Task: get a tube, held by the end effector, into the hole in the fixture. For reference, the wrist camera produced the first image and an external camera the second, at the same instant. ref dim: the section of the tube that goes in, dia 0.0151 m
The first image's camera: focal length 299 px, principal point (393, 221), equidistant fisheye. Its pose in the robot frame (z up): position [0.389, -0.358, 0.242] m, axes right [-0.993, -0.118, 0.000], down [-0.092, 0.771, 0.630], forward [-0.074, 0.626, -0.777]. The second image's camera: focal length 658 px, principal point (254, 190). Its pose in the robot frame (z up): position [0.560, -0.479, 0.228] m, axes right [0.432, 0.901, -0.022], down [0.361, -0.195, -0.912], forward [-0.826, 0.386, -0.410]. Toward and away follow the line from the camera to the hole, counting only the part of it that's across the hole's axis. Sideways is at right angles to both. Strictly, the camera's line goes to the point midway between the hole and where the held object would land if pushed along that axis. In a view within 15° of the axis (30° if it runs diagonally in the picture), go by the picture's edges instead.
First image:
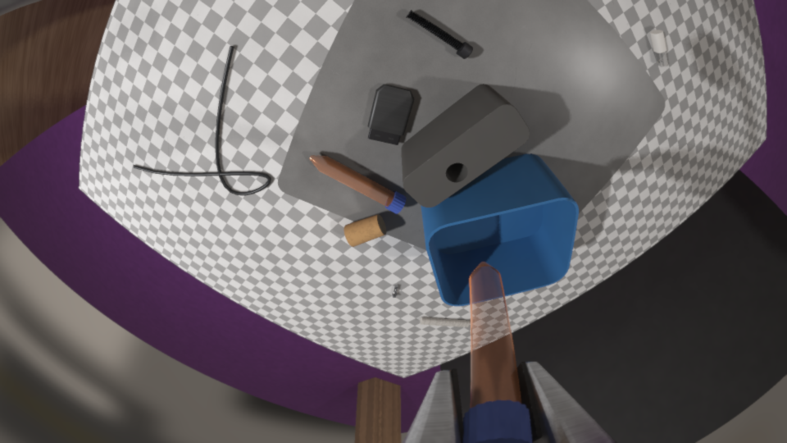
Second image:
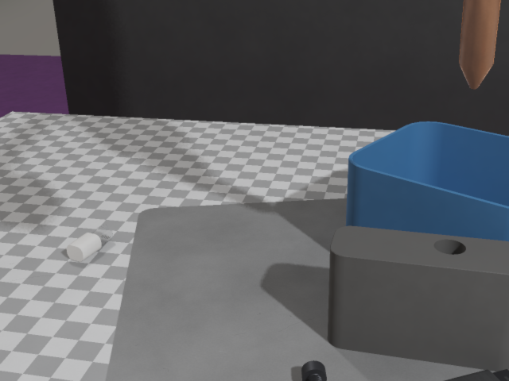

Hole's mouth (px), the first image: (456, 172)
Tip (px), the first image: (483, 264)
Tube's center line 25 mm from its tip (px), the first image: (486, 294)
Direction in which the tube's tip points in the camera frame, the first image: [0.19, -0.39, 0.90]
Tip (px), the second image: (473, 86)
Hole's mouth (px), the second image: (449, 246)
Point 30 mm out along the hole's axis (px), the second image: (455, 194)
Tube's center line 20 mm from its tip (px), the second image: (477, 49)
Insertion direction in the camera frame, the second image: [0.02, 0.91, 0.41]
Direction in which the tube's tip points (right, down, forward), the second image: [0.14, 0.73, 0.66]
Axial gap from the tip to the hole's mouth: 0.0850 m
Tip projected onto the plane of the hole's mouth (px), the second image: (455, 244)
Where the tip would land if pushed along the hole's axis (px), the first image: (456, 177)
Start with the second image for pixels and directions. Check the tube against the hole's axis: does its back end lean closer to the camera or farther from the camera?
Closer
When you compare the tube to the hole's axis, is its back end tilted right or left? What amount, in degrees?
1.1 degrees left
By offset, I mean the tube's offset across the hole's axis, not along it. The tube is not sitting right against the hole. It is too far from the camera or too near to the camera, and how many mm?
Too far from the camera, by 2.9 mm.
